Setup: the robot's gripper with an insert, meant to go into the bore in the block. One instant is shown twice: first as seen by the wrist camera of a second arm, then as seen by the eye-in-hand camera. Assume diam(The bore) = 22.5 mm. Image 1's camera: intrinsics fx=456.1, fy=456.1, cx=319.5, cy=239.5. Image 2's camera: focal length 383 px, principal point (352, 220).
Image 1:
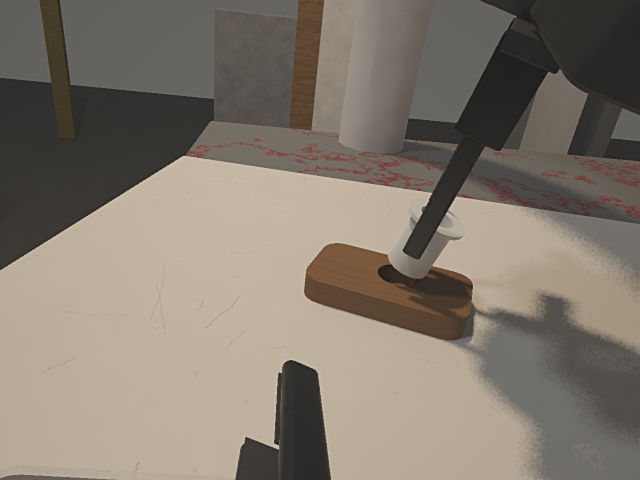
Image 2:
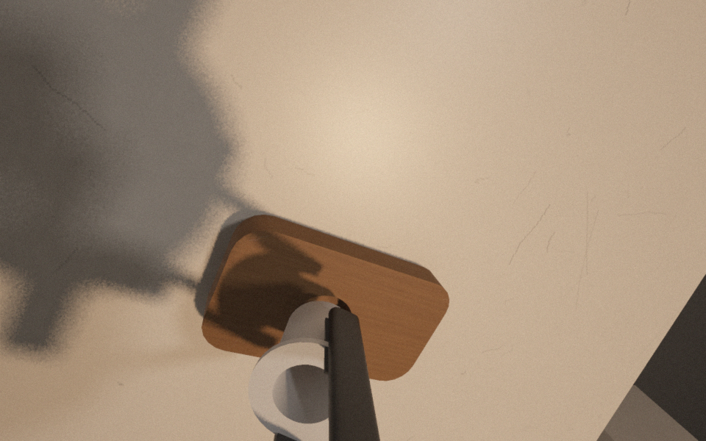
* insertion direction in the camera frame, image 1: [-0.11, 0.89, 0.44]
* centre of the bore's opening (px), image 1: (398, 274)
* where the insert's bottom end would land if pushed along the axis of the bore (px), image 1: (403, 278)
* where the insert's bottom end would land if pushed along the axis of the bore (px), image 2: (315, 314)
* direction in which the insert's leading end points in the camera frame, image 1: [-0.37, 0.76, 0.54]

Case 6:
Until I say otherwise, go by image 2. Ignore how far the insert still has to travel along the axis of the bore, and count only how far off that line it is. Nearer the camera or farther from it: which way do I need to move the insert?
Farther from it.

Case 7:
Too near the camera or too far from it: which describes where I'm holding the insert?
Too near the camera.
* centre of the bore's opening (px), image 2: (321, 322)
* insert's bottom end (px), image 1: (407, 263)
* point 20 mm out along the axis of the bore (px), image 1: (405, 240)

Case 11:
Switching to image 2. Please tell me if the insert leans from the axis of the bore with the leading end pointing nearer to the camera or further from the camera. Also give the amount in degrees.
further, 13°

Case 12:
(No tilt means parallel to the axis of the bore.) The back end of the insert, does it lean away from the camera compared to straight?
No
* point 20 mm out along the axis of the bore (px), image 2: (331, 364)
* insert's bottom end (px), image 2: (319, 331)
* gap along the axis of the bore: 9.0 mm

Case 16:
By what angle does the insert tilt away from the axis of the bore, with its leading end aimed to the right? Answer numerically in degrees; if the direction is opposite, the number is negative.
13

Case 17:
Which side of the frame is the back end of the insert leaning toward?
Left

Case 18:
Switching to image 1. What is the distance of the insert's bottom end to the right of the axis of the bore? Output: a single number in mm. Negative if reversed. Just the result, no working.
3.0

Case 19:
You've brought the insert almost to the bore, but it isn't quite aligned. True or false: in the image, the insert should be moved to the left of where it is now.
True
